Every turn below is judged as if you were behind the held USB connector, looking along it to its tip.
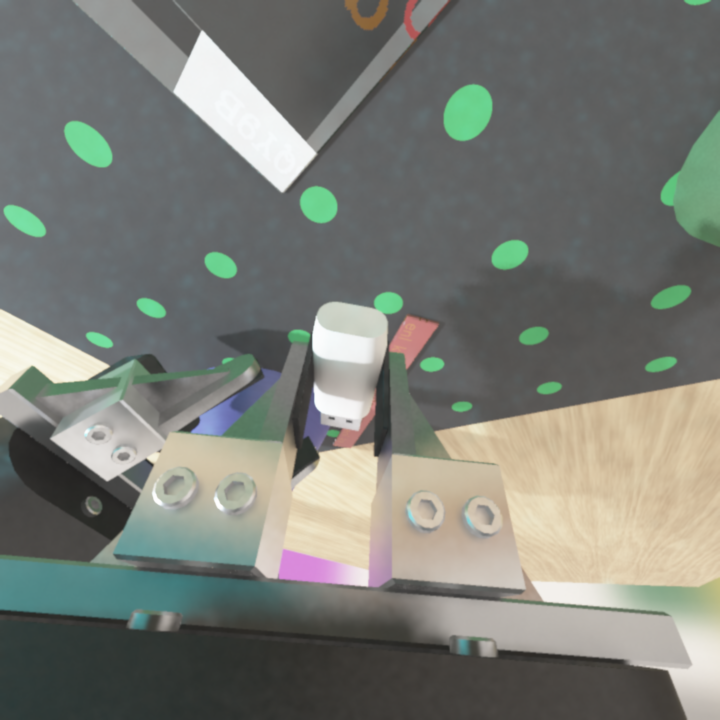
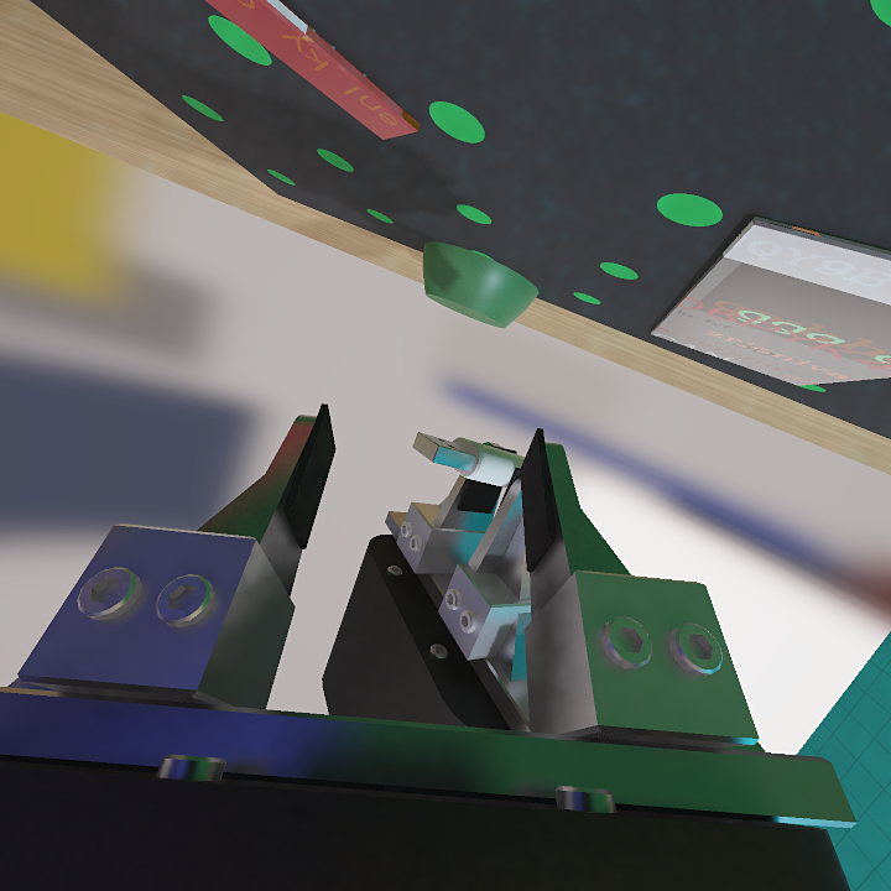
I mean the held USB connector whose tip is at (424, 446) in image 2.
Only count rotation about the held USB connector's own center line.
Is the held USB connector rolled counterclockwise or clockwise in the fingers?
Clockwise
